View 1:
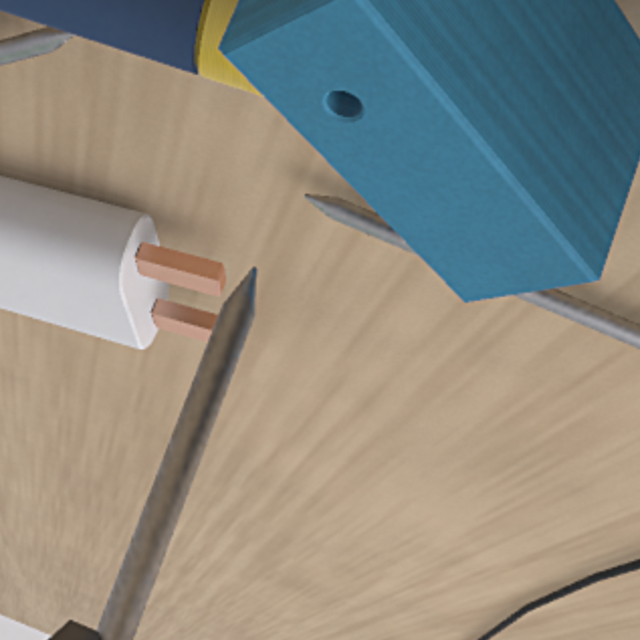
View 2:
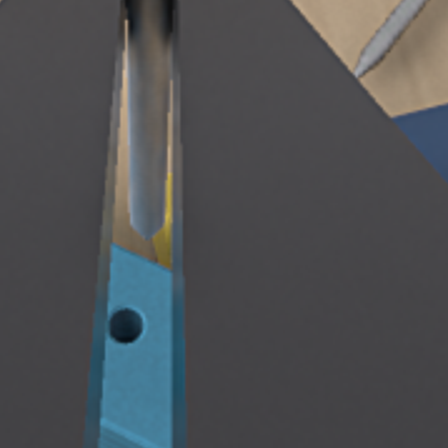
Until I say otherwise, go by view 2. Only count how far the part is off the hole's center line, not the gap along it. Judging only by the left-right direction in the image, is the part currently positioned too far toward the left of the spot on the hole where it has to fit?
No

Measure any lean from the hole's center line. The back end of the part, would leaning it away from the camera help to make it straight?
Yes

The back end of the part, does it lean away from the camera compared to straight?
No

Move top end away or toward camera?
away

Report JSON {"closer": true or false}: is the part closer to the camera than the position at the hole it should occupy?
{"closer": false}

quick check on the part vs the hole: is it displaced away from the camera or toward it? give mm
away from the camera, 0.8 mm
